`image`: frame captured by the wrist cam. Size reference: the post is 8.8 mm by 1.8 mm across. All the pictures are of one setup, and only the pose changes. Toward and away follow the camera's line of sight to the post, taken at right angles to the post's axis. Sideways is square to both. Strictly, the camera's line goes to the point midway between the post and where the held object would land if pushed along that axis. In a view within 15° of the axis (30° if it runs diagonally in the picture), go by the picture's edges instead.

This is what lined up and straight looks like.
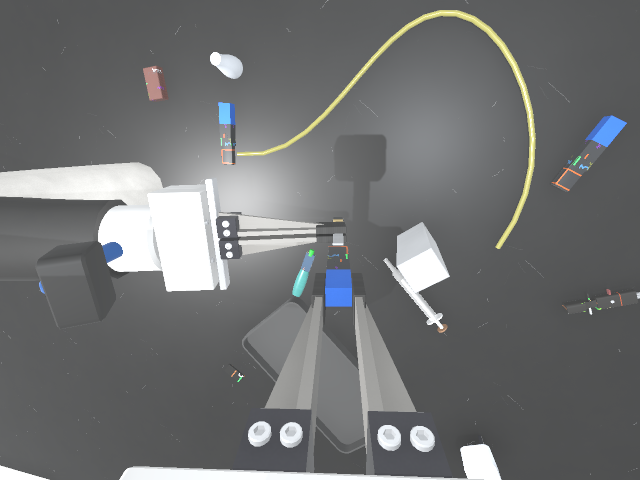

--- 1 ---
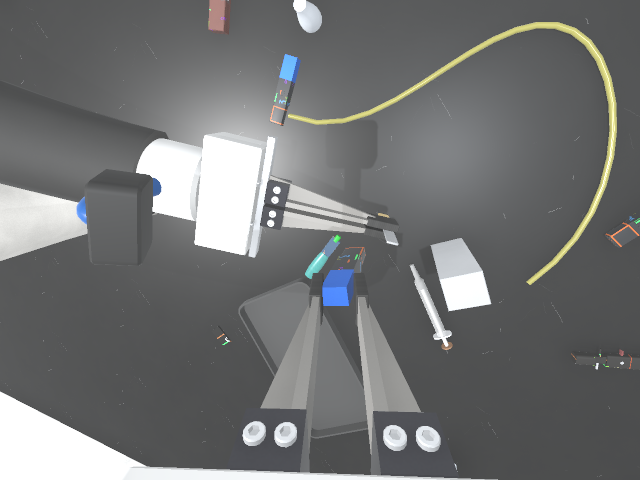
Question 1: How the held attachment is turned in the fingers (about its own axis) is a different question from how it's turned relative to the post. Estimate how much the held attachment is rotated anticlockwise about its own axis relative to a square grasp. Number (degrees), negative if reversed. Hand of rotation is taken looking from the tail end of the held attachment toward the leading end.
+7
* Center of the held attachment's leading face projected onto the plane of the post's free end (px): (355, 250)
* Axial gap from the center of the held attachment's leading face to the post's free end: 3.2 mm

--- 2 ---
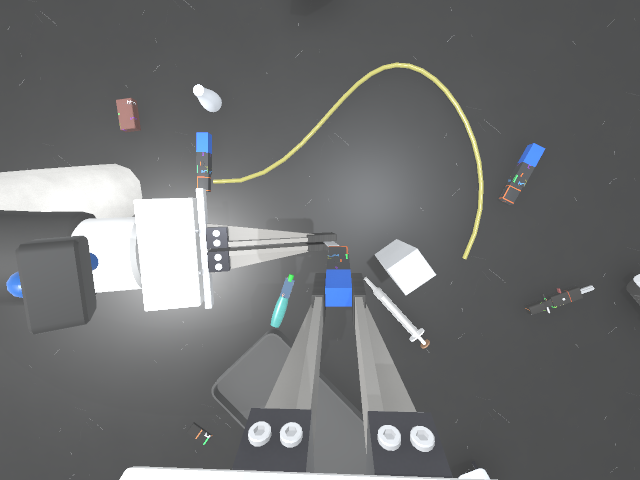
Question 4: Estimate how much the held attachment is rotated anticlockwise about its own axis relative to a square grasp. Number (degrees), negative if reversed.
0
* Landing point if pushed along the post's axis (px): (333, 246)
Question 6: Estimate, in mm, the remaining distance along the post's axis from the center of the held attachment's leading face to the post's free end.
Can't tell exactly from nearly end-on: about 1 to 27 mm. A side view would help.

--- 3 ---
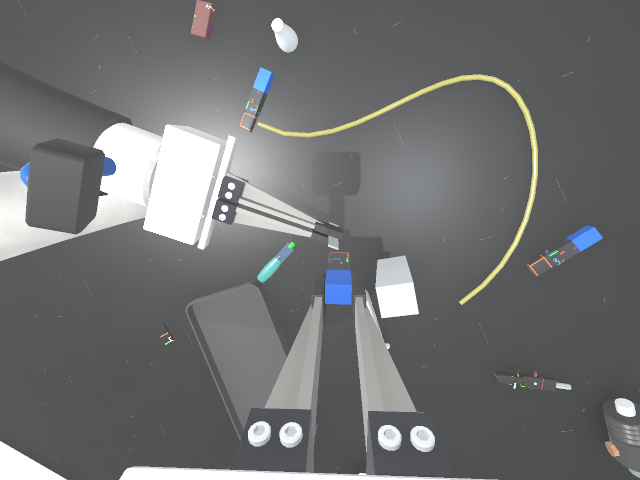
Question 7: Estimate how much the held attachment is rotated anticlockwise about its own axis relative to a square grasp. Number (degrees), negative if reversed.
0
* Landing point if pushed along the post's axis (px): (339, 250)
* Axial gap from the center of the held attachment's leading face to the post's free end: 14.1 mm

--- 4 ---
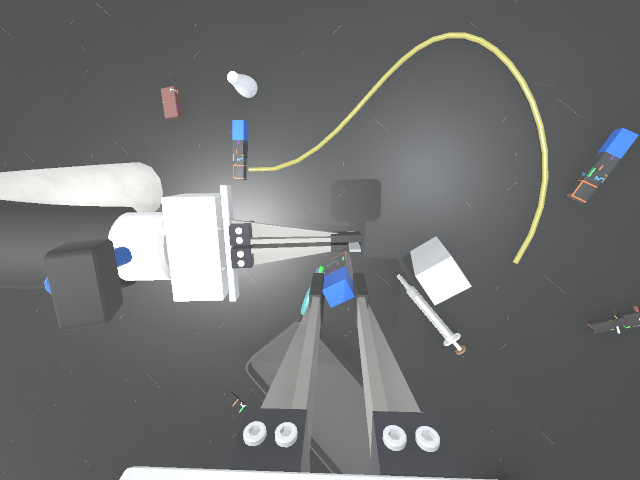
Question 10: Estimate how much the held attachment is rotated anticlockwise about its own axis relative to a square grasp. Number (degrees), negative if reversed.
+27
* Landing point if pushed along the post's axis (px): (340, 257)
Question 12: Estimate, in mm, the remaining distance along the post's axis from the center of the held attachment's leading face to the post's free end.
Can't tell exactly at this size: about 0 to 12 mm. A closer look would help.

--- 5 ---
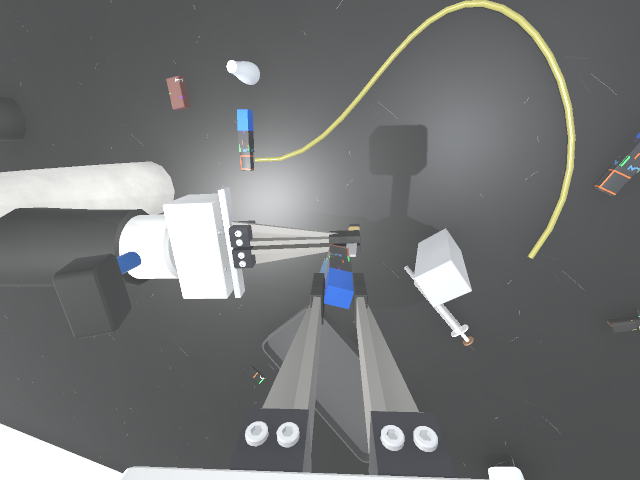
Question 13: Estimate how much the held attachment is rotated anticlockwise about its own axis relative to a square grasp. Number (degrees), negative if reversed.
-15
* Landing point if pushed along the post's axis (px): (338, 248)
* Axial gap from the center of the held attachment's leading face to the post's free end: 3.3 mm

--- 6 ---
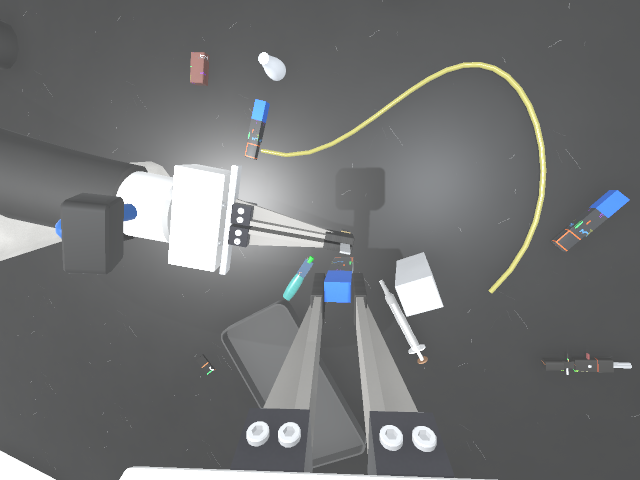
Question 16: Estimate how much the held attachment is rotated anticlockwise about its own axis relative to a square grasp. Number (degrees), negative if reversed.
0
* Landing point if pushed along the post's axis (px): (344, 254)
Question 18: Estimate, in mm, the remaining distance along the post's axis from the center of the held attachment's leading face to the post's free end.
Can't tell exactly at this size: about 2 to 27 mm. A closer look would help.

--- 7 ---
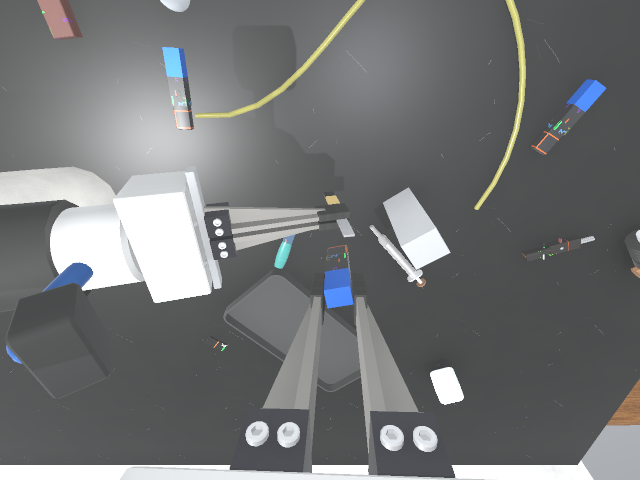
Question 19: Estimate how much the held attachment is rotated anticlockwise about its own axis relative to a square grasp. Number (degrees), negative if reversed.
+10
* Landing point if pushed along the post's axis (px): (337, 248)
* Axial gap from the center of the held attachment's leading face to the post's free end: 2.2 mm
